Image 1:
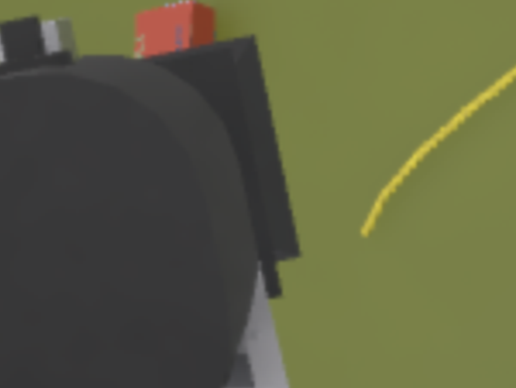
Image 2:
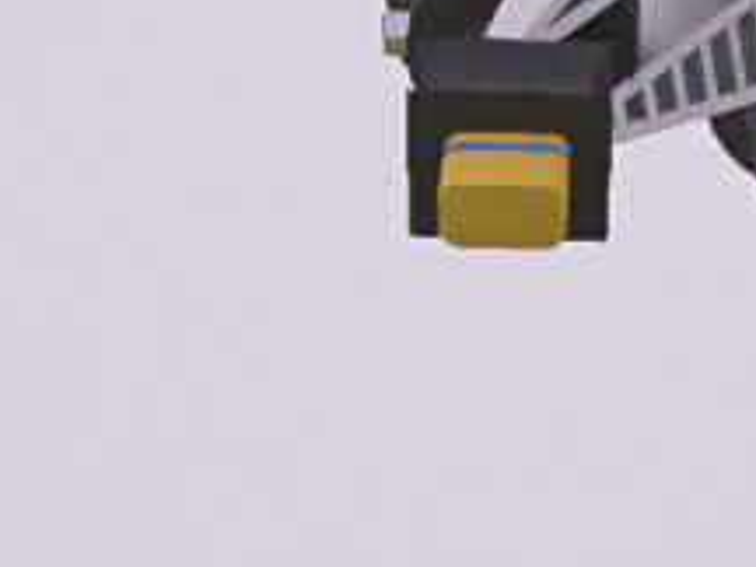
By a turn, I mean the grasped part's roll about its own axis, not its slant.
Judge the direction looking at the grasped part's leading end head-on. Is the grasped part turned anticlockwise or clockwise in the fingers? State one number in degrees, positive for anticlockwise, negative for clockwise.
-10
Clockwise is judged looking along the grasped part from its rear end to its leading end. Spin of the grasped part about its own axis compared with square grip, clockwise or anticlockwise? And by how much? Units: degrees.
10 degrees anticlockwise
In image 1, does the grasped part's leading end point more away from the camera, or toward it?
away
